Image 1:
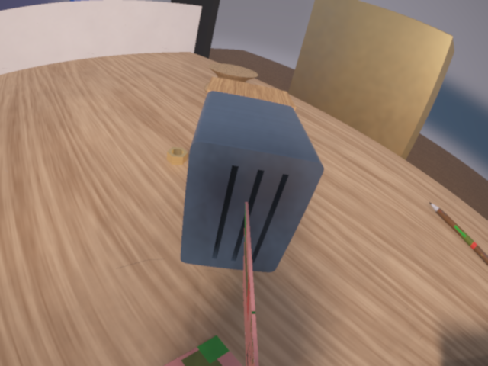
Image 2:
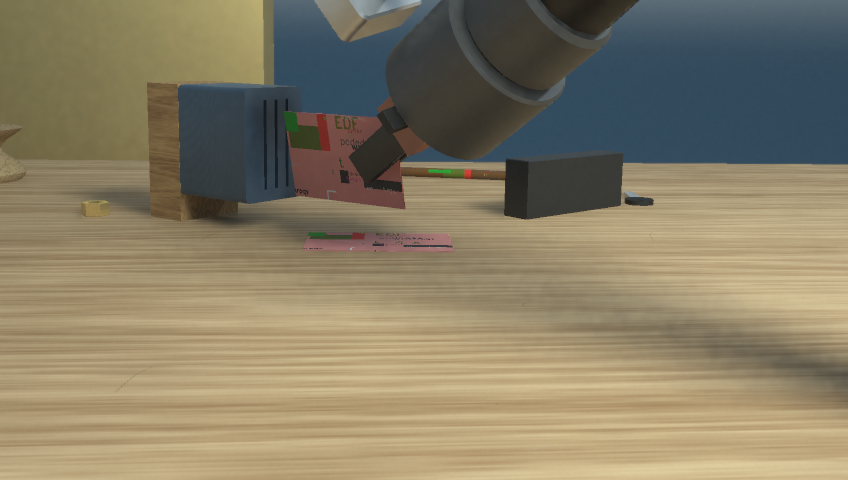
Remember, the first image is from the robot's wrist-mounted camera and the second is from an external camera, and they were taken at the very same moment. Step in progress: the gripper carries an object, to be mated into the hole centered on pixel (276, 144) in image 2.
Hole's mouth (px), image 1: [245, 223]
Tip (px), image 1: [245, 251]
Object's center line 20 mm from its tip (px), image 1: [246, 292]
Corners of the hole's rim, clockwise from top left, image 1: [257, 169], [264, 170], [235, 261], [230, 260]
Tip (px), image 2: [290, 153]
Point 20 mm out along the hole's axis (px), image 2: [299, 146]
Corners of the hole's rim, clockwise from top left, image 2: [274, 99], [277, 99], [277, 187], [275, 188]
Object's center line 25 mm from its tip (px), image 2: [320, 156]
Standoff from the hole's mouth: 11.1 mm
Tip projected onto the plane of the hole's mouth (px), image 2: [277, 152]
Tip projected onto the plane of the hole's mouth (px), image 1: [244, 231]

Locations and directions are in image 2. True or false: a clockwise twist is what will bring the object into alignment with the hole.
True

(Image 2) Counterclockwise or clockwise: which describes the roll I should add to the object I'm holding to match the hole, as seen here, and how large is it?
Clockwise, 11°.

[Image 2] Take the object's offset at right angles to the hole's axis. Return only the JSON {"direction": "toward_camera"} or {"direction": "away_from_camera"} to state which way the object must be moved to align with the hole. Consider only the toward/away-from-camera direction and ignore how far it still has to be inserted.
{"direction": "toward_camera"}

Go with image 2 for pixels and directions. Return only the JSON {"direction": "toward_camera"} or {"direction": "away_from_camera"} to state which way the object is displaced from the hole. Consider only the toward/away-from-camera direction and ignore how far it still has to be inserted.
{"direction": "away_from_camera"}
